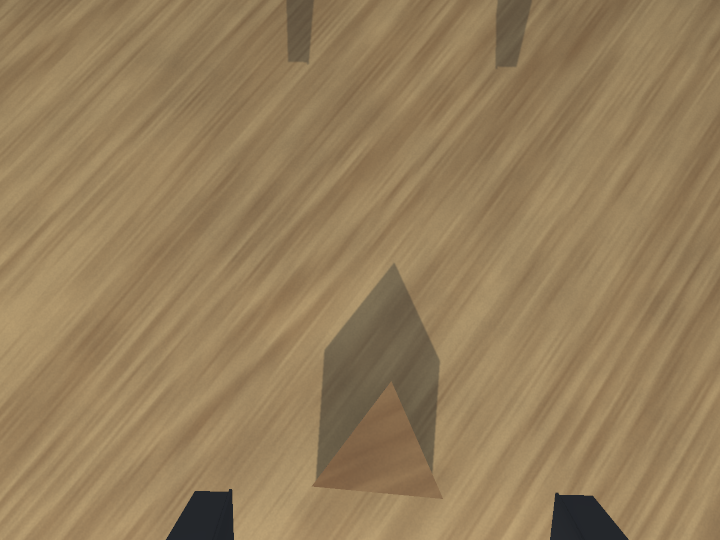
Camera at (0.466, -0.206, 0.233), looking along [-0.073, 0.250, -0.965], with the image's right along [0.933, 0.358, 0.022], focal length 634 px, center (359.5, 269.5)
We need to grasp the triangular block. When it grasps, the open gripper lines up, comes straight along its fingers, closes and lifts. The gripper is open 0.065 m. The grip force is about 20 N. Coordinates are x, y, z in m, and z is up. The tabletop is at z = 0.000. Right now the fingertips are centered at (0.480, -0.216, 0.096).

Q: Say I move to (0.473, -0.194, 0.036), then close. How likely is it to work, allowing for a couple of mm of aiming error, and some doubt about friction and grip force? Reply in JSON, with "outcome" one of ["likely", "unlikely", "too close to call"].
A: {"outcome": "unlikely"}

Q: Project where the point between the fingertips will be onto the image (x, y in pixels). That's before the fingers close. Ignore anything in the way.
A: (382, 410)

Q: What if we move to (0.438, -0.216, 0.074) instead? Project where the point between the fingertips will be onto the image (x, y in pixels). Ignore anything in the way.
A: (223, 440)

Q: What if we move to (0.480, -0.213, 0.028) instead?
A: (381, 479)

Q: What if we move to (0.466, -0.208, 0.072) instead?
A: (342, 450)

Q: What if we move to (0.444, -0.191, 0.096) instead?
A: (276, 336)

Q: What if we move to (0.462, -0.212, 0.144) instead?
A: (304, 472)

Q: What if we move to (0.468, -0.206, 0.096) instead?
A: (355, 444)

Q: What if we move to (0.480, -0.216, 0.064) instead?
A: (384, 502)
